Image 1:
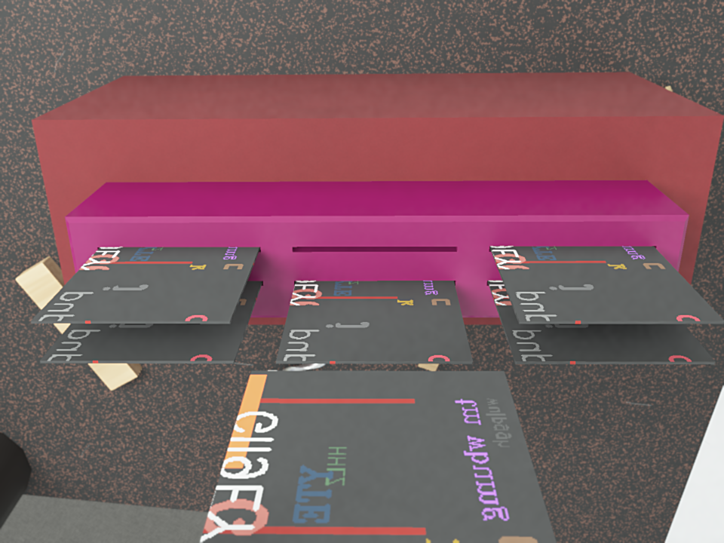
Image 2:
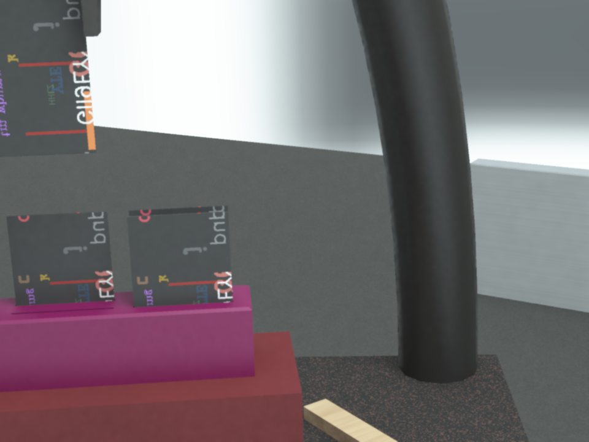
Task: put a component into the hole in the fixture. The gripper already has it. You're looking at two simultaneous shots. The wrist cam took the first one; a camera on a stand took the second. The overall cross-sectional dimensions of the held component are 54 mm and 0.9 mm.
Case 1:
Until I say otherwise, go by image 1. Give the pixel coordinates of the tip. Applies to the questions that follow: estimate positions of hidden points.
(377,372)

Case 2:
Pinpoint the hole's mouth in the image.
(374,249)

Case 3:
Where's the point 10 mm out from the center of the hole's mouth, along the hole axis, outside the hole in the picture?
(374,261)

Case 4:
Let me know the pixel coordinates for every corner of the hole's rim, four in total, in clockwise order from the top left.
(293,246), (456,246), (455,251), (293,252)

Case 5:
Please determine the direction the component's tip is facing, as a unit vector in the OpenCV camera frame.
[0.02, -0.41, 0.91]

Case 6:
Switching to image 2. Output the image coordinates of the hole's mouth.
(62,310)

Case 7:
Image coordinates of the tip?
(42,155)

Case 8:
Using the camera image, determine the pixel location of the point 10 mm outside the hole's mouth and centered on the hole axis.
(61,293)

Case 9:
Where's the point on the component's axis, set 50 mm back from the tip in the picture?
(33,57)

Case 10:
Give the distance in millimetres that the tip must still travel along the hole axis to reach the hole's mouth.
89 mm

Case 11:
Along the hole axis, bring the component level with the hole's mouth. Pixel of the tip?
(59,316)

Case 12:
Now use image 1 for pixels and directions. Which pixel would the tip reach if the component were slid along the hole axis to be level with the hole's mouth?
(377,226)

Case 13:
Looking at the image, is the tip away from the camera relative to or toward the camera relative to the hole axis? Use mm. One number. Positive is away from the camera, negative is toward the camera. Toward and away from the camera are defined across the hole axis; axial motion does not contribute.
-8

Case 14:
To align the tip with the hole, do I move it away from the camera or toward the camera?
away

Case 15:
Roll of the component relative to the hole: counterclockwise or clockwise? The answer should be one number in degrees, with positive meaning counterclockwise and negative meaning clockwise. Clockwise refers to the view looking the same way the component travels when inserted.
0

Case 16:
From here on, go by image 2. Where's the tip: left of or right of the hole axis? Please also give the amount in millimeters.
left, 2 mm
